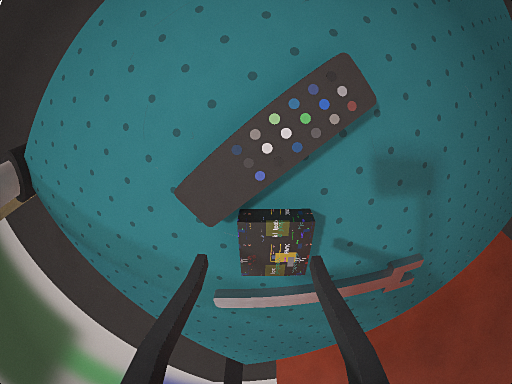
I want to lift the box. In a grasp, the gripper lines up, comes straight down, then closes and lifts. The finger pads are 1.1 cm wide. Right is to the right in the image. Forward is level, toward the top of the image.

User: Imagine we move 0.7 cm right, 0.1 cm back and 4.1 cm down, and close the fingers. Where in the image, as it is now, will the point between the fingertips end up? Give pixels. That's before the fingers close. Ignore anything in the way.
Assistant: (267, 230)

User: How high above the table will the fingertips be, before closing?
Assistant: 0.1 cm

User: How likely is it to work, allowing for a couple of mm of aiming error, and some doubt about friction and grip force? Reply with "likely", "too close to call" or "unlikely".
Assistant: too close to call
